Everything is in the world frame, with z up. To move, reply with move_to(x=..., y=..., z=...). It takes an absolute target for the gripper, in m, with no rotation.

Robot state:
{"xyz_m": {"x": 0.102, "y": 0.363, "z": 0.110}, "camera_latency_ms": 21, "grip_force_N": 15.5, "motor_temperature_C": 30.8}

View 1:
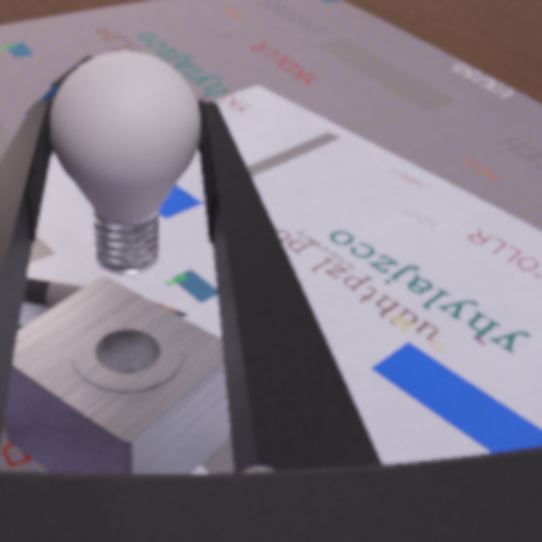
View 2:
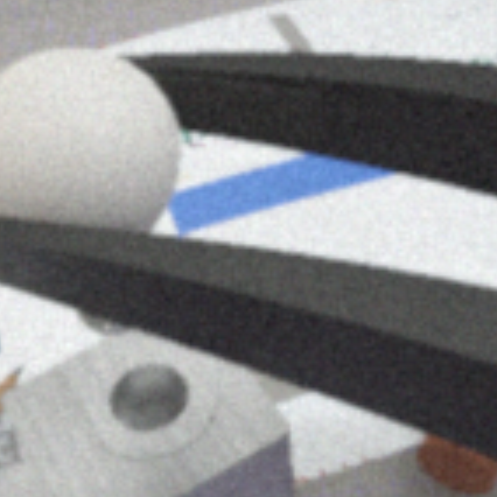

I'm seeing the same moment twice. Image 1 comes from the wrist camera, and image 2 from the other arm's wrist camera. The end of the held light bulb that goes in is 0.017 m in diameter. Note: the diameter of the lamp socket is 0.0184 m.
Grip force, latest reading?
15.5 N

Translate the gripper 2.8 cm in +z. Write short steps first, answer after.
Now at {"x": 0.102, "y": 0.363, "z": 0.110}
Move by {"x": 0.000, "y": 0.000, "z": 0.028}
x: 0.102 + 0.000 = 0.102
y: 0.363 + 0.000 = 0.363
z: 0.110 + 0.028 = 0.138
Answer: move_to(x=0.102, y=0.363, z=0.138)

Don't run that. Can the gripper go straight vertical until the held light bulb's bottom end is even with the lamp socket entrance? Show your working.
Now at {"x": 0.102, "y": 0.363, "z": 0.110}
Move by {"x": 0.000, "y": 0.000, "z": -0.033}
x: 0.102 + 0.000 = 0.102
y: 0.363 + 0.000 = 0.363
z: 0.110 - 0.033 = 0.077
Answer: move_to(x=0.102, y=0.363, z=0.077)
